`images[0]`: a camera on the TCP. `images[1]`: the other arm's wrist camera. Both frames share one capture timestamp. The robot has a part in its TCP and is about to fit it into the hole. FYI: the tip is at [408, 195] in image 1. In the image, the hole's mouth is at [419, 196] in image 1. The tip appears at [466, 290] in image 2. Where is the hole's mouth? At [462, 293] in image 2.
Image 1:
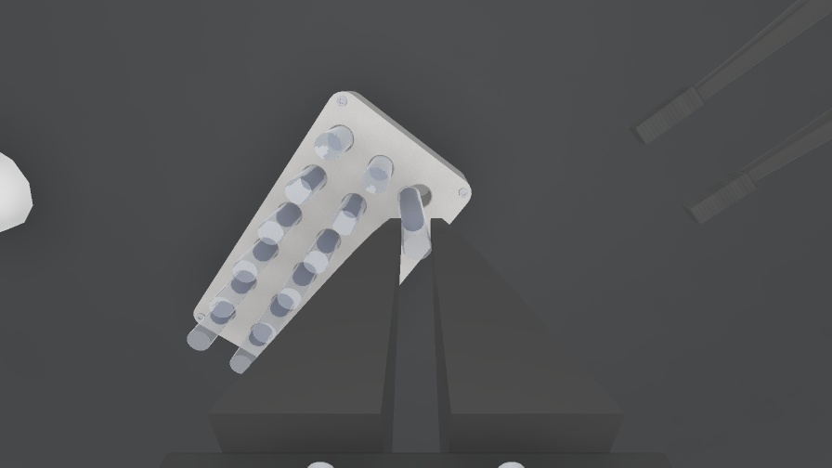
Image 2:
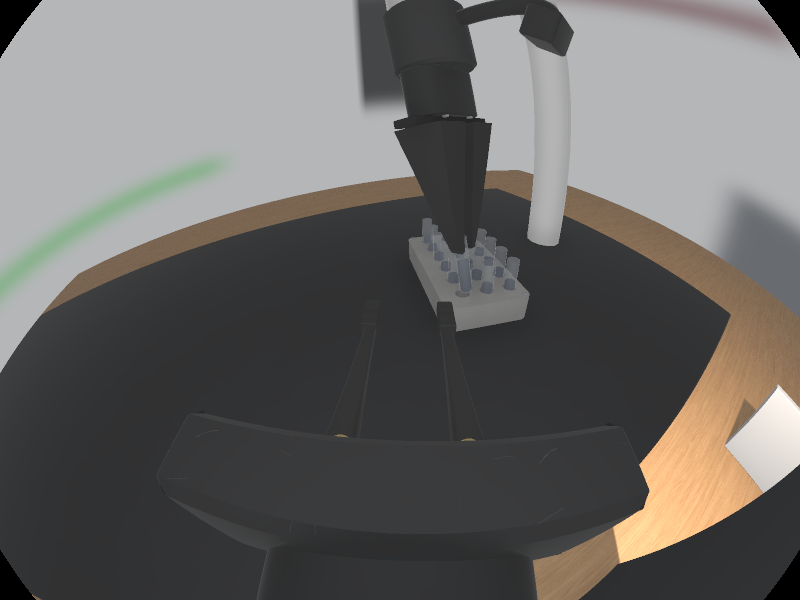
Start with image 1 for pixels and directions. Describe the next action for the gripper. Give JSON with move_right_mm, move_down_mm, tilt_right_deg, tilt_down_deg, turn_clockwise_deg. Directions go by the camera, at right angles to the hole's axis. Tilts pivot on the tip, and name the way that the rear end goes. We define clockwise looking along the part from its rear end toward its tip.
{"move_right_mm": 5.7, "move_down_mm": 0.9, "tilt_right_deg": -5, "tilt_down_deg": -9, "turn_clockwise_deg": 0}

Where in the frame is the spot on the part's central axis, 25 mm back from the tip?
[412, 216]

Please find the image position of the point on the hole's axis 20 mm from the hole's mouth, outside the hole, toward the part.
[419, 207]

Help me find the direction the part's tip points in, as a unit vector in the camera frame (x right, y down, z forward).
[-0.08, -0.49, 0.87]

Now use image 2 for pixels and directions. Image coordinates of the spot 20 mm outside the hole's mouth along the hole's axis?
[463, 274]

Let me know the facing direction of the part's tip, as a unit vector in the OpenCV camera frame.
[0.22, 0.82, 0.53]

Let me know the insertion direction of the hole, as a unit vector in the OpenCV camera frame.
[0.05, 0.81, 0.58]

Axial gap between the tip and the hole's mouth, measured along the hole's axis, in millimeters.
1 mm

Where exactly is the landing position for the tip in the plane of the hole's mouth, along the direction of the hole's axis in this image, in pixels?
[466, 291]

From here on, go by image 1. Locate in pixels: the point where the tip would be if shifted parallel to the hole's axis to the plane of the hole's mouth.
[408, 194]

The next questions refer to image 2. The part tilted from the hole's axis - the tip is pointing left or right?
Right

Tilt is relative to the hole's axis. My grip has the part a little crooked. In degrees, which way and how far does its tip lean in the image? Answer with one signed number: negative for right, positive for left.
-10°

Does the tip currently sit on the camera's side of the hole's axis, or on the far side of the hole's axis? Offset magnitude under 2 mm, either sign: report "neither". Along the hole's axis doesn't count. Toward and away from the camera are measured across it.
Far side

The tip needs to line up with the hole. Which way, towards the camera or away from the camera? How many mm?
4 mm towards
